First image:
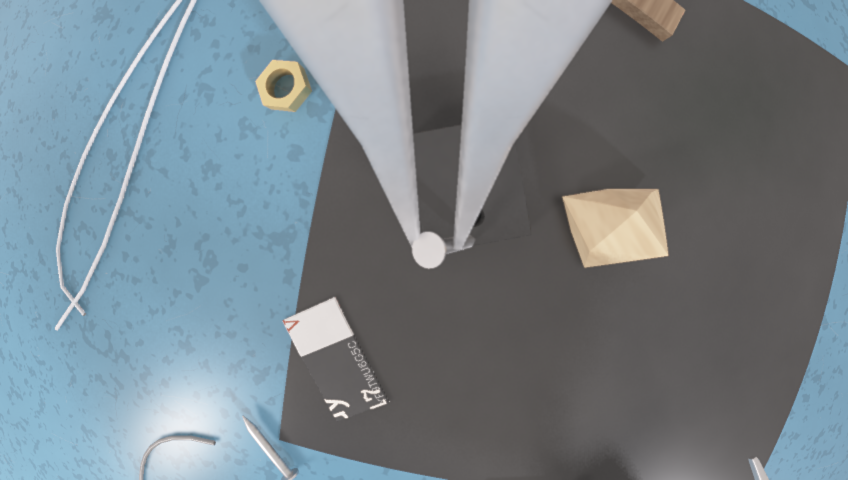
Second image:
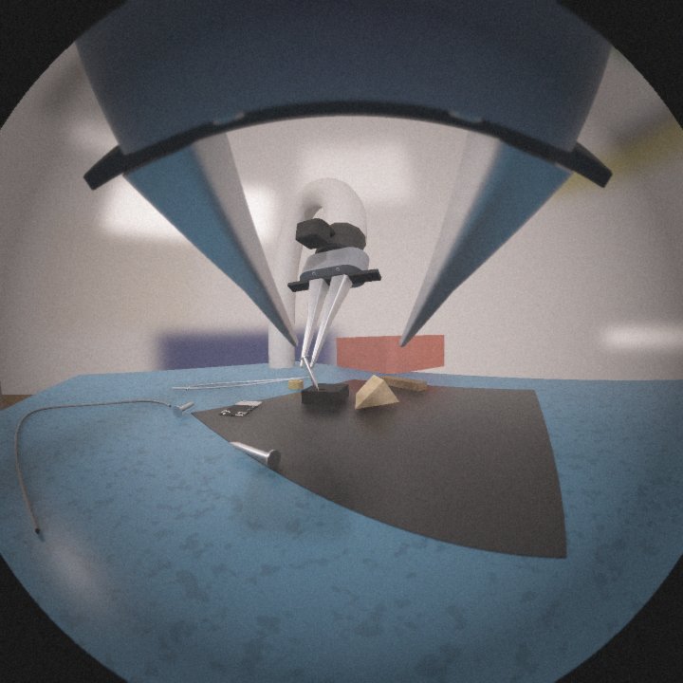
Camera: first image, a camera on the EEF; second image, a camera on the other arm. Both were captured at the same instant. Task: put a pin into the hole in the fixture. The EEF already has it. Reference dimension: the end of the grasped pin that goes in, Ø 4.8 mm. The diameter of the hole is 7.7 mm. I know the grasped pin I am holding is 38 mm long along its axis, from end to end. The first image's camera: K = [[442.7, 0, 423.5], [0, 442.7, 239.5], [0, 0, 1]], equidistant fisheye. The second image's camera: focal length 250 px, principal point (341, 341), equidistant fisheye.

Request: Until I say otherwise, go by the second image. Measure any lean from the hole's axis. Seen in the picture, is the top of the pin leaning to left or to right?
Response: left

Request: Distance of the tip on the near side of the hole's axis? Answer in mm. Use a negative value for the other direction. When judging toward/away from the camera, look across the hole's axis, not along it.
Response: +7.3

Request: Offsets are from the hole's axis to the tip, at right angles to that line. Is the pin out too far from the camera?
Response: No

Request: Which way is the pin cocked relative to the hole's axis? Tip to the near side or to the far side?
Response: Near side

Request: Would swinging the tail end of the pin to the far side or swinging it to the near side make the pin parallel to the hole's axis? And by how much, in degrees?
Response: Near side, 15°

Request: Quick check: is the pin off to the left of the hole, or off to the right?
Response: It's off to the left.

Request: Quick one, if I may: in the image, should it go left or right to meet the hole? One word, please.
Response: right
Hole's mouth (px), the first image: (474, 216)
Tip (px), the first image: (474, 239)
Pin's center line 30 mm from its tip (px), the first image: (440, 247)
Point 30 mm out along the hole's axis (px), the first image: (482, 221)
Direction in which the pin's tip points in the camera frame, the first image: [0.46, -0.08, 0.88]
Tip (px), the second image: (318, 390)
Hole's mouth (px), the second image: (322, 389)
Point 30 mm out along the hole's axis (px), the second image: (321, 361)
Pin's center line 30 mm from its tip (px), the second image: (306, 364)
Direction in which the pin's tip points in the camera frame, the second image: [0.41, 0.89, -0.19]
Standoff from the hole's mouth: 0.3 mm
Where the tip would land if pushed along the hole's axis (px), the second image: (318, 390)
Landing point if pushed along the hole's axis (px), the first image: (474, 239)
